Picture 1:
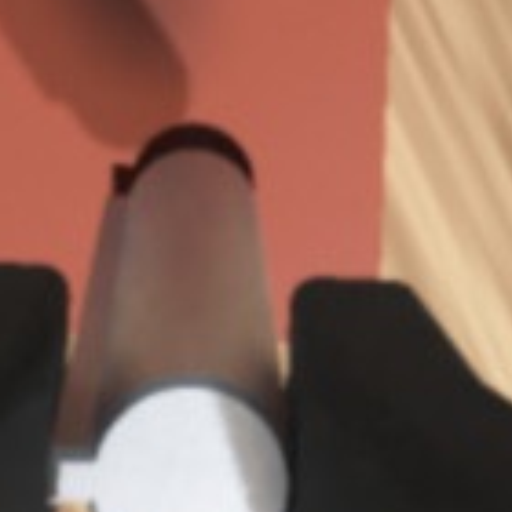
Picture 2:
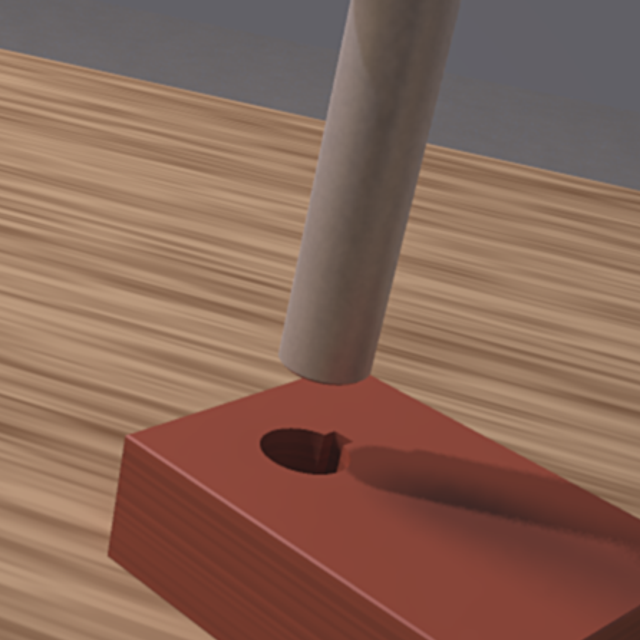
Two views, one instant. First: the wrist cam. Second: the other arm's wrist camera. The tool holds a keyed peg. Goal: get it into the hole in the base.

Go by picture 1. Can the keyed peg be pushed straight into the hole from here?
Yes. It's lined up and straight, so guide it straight in.

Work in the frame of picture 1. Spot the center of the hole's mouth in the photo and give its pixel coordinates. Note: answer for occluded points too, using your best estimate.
x=192, y=184

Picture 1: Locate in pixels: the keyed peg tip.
x=192, y=214

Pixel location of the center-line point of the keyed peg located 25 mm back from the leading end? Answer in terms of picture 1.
x=191, y=281

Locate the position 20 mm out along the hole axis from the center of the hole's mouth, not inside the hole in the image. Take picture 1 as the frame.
x=192, y=229

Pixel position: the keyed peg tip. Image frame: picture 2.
x=323, y=366

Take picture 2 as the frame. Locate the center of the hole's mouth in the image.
x=305, y=450

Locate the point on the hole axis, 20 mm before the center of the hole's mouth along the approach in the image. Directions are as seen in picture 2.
x=333, y=325

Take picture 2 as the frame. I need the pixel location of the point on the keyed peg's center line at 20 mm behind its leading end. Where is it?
x=353, y=231

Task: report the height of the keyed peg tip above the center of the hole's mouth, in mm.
13.7

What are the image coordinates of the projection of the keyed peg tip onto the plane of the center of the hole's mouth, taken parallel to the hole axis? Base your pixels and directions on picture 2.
x=304, y=450

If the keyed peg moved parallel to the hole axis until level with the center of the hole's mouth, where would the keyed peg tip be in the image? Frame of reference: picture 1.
x=192, y=184
